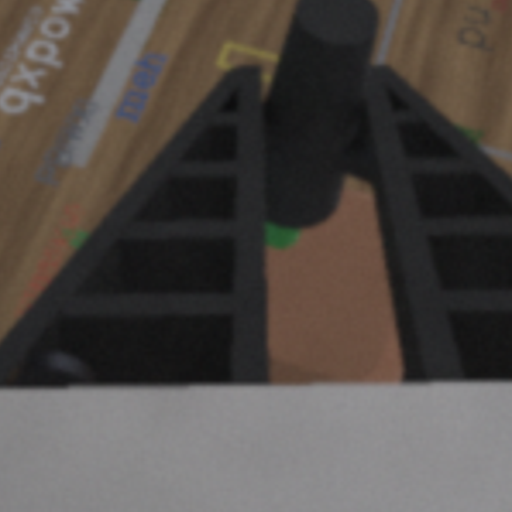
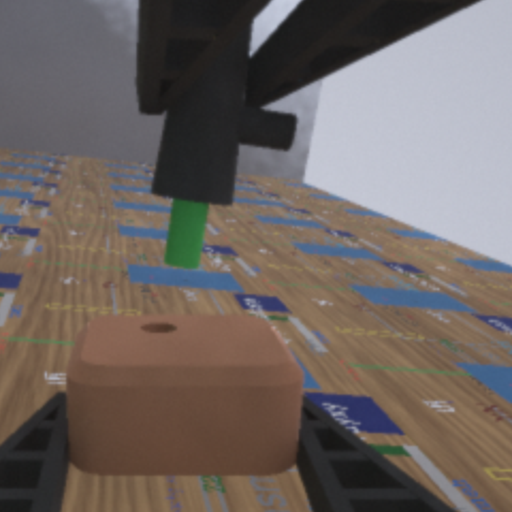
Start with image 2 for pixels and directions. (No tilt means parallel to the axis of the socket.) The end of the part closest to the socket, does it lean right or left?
It leans left.

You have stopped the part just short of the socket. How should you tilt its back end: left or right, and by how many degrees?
Left, 8°

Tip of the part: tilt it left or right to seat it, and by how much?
Right by 8°

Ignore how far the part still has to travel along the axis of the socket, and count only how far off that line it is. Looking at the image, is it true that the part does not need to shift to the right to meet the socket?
Yes

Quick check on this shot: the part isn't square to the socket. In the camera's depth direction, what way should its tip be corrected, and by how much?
Away from the camera, 3°

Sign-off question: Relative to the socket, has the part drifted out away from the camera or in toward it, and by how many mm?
In toward the camera, 9 mm
